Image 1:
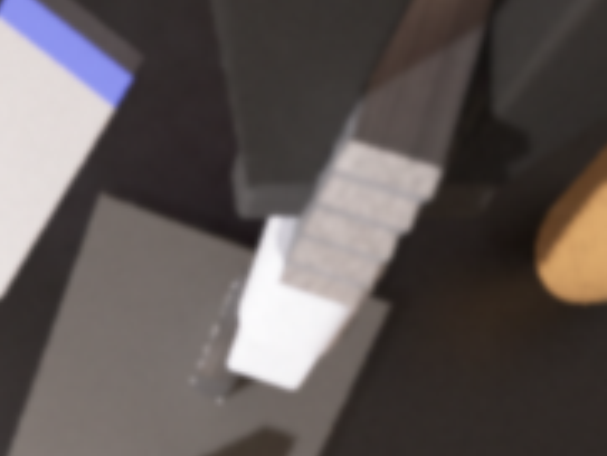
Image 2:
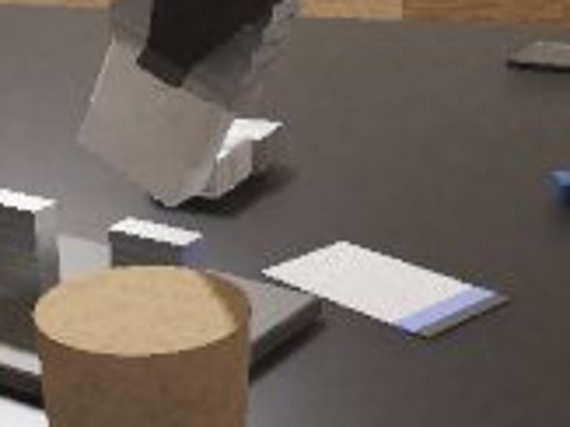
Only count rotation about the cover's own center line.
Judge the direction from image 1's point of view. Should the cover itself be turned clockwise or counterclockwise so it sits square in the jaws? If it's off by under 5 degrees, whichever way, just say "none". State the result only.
counterclockwise

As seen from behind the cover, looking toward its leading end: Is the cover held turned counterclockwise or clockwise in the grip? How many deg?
20 degrees clockwise

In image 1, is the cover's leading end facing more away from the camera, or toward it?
away

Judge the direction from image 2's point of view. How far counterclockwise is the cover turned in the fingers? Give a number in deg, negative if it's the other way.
-20

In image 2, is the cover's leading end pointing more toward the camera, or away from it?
away

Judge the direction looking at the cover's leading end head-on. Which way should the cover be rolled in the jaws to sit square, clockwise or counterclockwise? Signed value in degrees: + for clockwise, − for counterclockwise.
20
